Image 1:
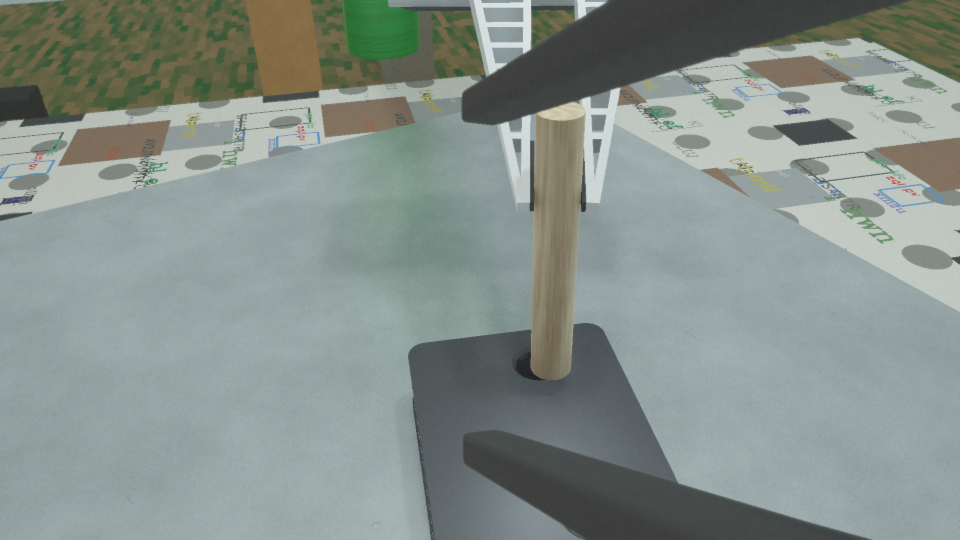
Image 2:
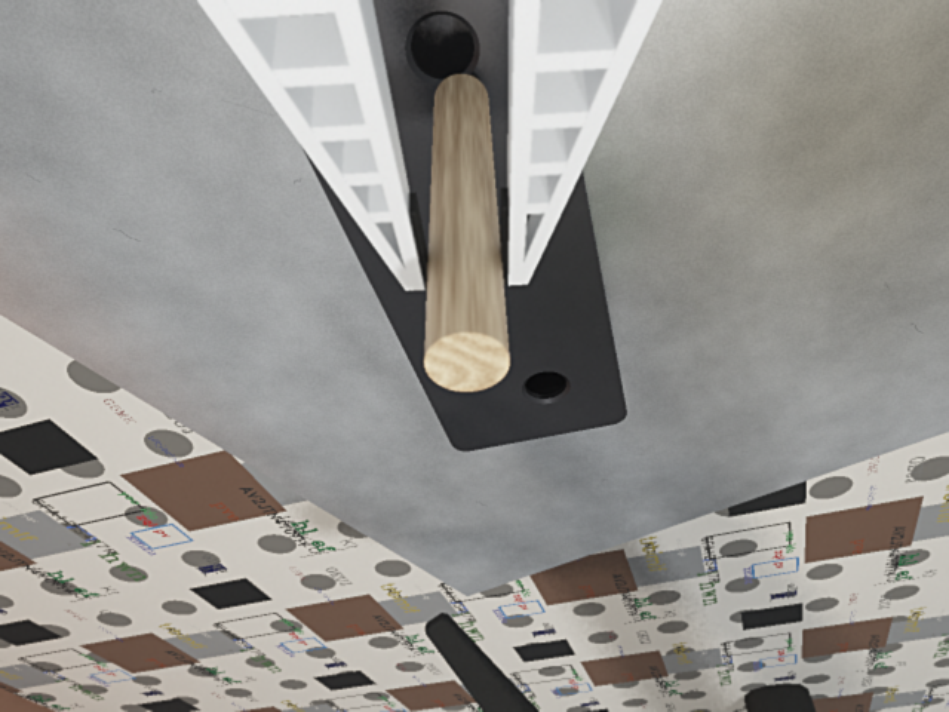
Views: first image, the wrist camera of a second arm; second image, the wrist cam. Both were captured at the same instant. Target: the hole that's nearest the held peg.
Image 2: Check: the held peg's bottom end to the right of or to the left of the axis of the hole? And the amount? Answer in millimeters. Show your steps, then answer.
Tip at (461, 100), hole at (442, 50)
Gap along the axis ≈ 7.1 mm
Pushed straight in, it lands at (461, 88)
Its miss has a component of 18.5 px to the right
Scale that way ≈ 3.83 px/mm
Offset = 18.5 / 3.83 = 4.8 mm
Answer: Right, 4.8 mm
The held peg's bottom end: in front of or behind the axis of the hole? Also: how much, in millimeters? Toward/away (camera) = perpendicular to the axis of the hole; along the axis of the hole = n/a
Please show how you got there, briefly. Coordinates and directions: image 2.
Image 2: tip at (461, 100), hole at (442, 50)
Image 1: tip at (550, 366), hole at (538, 362)
Let g be the gap along the axis, d the offset away from image 2's camera, and s the offset to the right in image 2
s ≈ 4.8 mm
In image 2 it looks 11.7 mm out along the axis: 0.37 g + 0.93 d - 0.03 s = 11.7
In image 1 it looks -1.3 mm out along the axis: 0.76 g - 0.65 d - 0.03 s = -1.3
Solving: g = 7.0 mm, d = 10.0 mm
Answer: Behind, 10.0 mm
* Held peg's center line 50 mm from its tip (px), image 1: (555, 244)
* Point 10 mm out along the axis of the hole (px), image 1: (538, 341)
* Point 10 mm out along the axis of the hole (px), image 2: (442, 66)
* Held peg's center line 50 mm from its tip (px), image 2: (463, 210)
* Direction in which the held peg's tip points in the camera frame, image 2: [-0.02, -0.72, 0.70]
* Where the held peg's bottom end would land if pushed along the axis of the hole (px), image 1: (550, 381)
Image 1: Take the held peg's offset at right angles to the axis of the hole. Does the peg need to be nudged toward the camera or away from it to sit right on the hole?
Away from it
